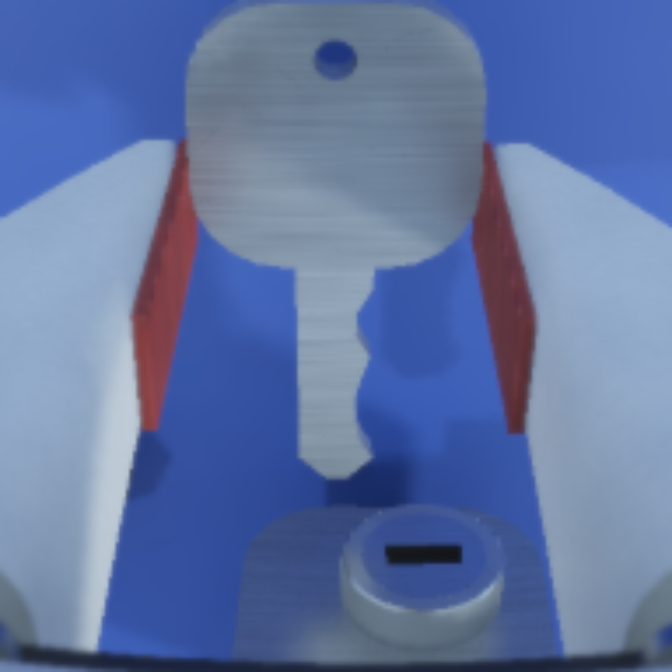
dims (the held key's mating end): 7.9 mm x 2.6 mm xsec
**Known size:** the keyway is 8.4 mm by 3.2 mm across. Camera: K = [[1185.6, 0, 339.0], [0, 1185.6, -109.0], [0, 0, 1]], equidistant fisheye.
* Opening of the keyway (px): (423, 554)
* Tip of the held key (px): (336, 469)
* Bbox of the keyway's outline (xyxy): [385, 544, 462, 564]
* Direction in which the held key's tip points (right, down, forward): [0.00, 0.97, 0.24]
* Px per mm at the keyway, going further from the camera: 6.1
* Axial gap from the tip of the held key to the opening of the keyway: 7.3 mm
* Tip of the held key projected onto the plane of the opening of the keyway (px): (335, 514)

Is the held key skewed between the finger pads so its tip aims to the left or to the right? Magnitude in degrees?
Right, 1 degree

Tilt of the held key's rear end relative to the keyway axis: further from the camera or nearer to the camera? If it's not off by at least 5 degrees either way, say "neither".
neither

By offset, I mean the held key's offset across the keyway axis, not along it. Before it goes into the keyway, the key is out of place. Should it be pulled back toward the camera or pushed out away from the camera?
Pulled back
